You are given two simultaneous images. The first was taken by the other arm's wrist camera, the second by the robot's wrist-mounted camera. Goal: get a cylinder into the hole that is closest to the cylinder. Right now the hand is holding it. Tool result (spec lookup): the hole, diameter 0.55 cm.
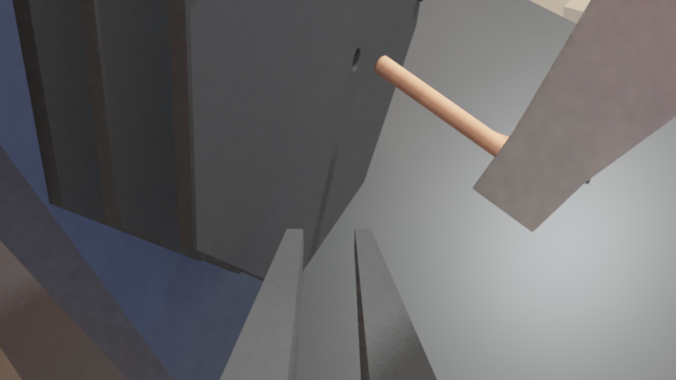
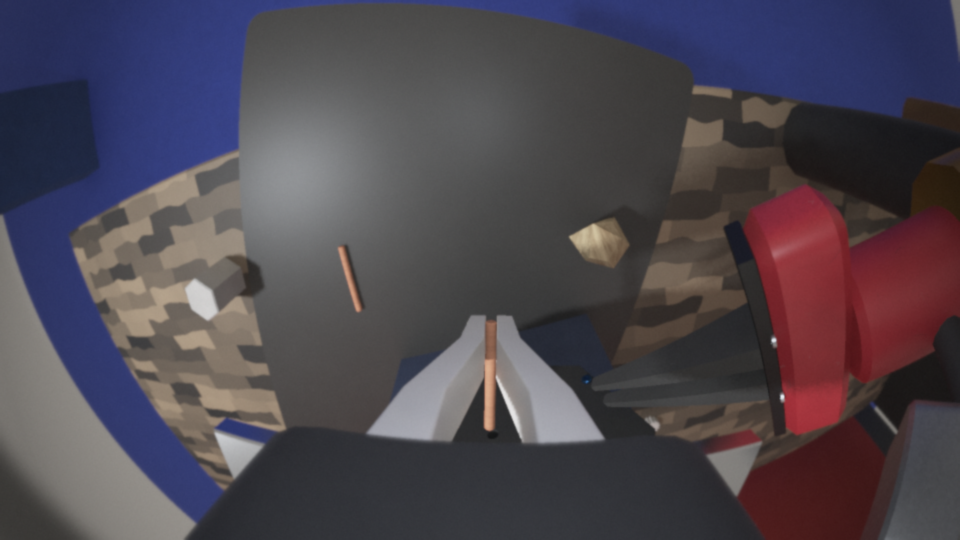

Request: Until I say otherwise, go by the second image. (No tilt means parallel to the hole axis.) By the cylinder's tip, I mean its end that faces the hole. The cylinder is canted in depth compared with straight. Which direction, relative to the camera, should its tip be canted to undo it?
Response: Away from the camera
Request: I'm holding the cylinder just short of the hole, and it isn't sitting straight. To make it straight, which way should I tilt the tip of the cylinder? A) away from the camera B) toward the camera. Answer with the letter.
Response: A
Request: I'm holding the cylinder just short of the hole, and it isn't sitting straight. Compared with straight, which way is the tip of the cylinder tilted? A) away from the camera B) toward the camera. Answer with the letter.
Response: B
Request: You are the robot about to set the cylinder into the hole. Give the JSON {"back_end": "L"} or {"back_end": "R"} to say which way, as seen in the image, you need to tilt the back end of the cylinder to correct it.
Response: {"back_end": "L"}
